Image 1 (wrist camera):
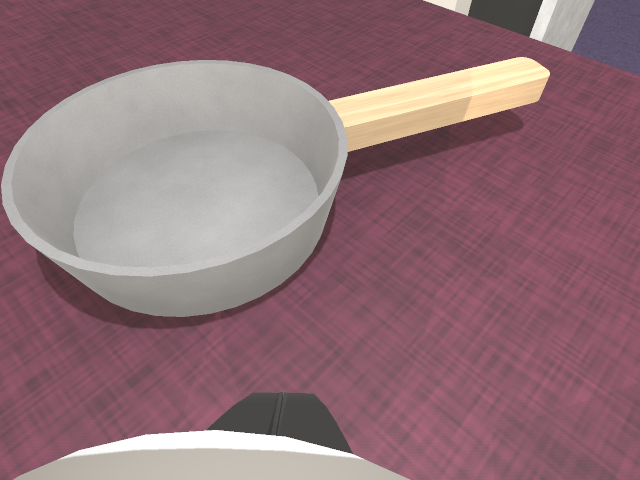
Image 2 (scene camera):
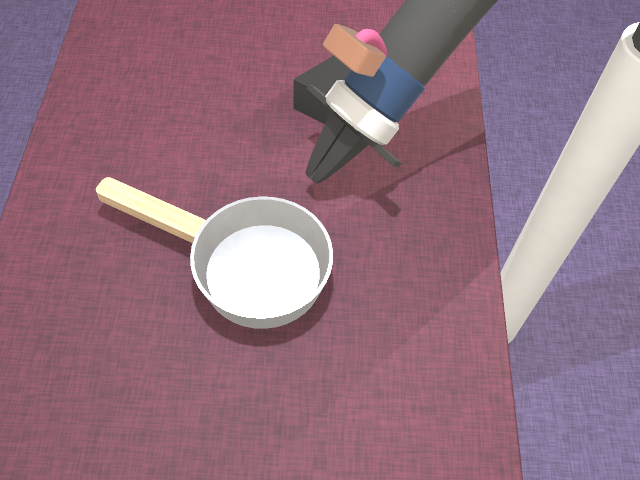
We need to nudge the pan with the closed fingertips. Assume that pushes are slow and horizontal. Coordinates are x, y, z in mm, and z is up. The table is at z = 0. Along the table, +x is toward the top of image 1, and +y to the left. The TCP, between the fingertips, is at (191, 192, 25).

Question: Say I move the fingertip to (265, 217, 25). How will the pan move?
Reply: It slides along with almost no turn.

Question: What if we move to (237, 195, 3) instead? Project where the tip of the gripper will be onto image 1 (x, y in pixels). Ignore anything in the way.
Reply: (286, 302)

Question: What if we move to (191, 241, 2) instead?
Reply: (137, 425)
